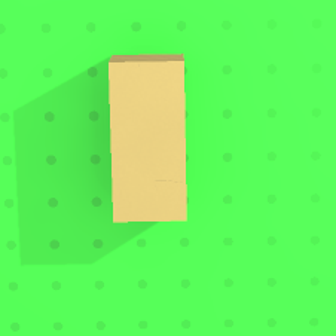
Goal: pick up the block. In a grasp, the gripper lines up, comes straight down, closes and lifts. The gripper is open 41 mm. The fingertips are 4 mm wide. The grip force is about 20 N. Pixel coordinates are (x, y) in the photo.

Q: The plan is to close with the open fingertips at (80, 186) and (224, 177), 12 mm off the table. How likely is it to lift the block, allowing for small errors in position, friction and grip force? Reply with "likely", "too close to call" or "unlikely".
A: likely
